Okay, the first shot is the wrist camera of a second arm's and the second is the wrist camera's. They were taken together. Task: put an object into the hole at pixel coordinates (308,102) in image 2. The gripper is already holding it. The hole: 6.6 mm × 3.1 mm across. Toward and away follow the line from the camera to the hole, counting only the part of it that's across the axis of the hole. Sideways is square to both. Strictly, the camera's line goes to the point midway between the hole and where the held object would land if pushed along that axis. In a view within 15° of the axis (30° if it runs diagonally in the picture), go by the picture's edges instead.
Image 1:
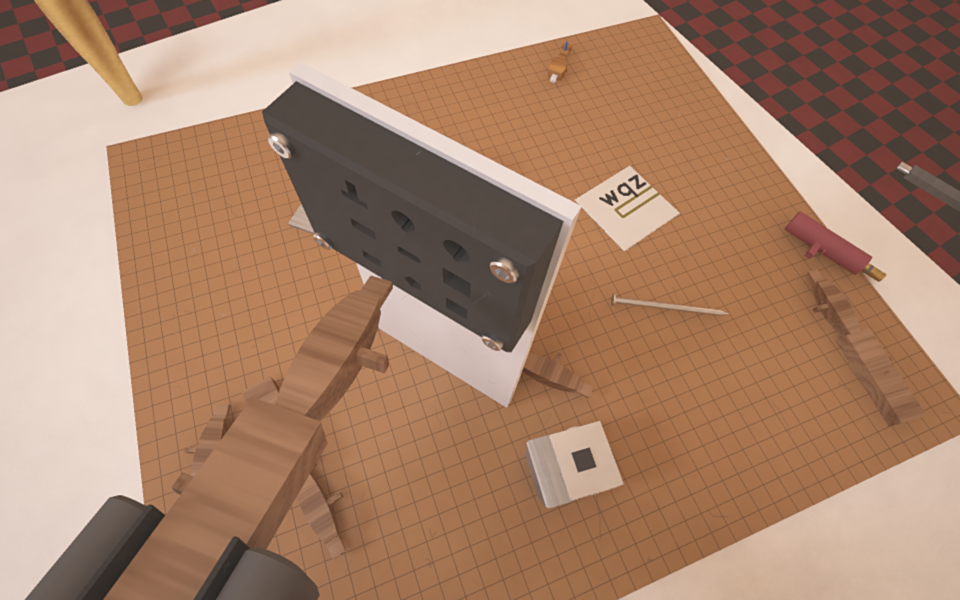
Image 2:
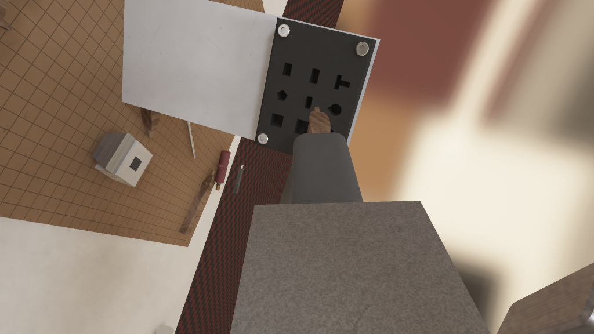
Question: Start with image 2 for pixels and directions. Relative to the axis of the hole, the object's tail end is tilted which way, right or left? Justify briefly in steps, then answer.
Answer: Tip at [316, 111]
20 mm back along its center line: [318, 128]
If it were straight, that would be at [308, 117]
The difference has a component of 9.4 px right
At about 2.18 px/mm, that's 9.4 / 2.18 = 4.3 mm
Its tail end leans asin(4.3 / 20) = 12° that way, so its tip points left
=> Right
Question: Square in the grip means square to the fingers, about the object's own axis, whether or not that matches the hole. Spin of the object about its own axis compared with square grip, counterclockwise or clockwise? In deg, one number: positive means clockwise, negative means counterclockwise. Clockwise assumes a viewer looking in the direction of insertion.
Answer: 8
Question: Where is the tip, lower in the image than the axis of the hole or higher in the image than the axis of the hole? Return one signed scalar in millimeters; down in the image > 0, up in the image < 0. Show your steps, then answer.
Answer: Tip at [316, 111], hole at [308, 102]
Gap along the axis ≈ 12.0 mm
Pushed straight in, it lands at [319, 109]
Its miss has a component of 6.0 px down in the image
Scale that way ≈ 1.85 px/mm
Offset = 6.0 / 1.85 = 3.2 mm
=> 3.2
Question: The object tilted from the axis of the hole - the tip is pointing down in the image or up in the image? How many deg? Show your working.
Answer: Tip at [316, 111]
20 mm back along its center line: [318, 128]
If it were straight, that would be at [308, 117]
The difference has a component of 11.2 px down in the image
At about 2.2 px/mm, that's 11.2 / 2.2 = 5.1 mm
Its tail end leans asin(5.1 / 20) = 15° that way, so its tip points up in the image
=> Up, 15 degrees
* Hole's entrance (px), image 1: [408, 255]
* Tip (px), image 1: [381, 281]
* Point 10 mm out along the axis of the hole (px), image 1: [384, 285]
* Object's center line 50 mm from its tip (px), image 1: [249, 484]
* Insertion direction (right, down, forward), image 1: [0.53, -0.75, 0.40]
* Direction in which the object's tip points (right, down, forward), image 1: [0.32, -0.69, 0.65]
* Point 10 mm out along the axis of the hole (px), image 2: [304, 104]
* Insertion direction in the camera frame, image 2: [0.23, -0.30, 0.93]
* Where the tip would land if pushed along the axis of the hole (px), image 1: [412, 244]
